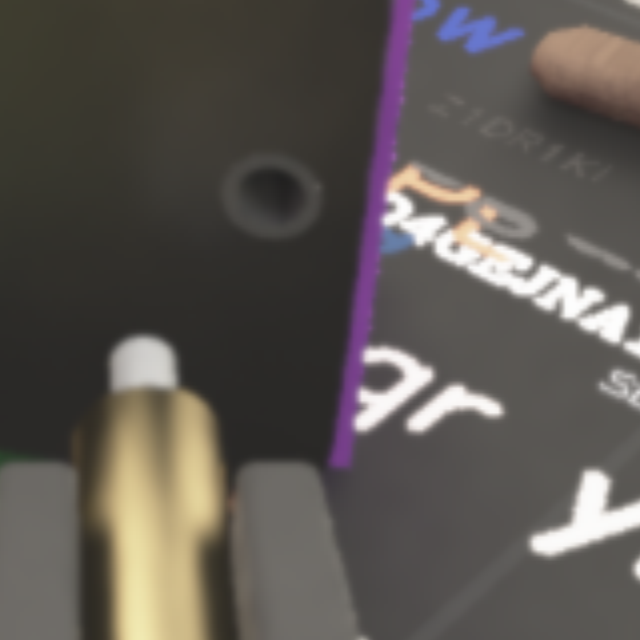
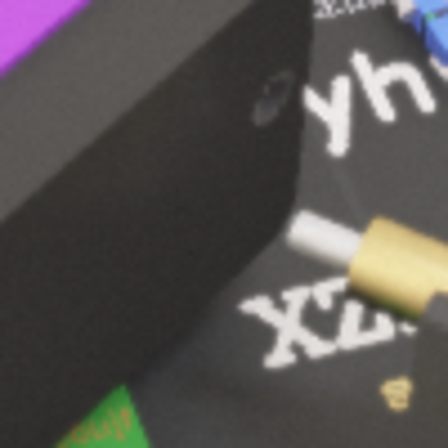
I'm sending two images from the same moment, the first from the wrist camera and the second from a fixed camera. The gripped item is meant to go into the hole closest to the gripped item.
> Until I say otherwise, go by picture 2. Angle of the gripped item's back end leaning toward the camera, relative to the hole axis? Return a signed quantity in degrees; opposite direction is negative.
-7
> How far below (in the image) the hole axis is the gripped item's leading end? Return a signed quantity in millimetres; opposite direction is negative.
14
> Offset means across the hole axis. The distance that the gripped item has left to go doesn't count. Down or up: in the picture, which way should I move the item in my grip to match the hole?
up
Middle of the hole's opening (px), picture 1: (271,196)
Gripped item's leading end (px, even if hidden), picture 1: (142,357)
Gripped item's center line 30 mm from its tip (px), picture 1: (156,609)
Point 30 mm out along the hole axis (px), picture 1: (222,418)
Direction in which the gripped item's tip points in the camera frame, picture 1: [0.00, -0.65, 0.76]
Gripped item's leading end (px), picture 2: (291,227)
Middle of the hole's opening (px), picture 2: (273,97)
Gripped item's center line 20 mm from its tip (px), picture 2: (424,284)
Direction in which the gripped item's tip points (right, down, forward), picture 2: [-0.88, -0.36, 0.30]
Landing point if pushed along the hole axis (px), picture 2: (227,185)
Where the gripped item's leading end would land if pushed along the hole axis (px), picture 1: (163,281)
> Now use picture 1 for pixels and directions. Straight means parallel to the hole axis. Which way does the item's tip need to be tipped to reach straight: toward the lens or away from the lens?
Toward the lens, by 2°.
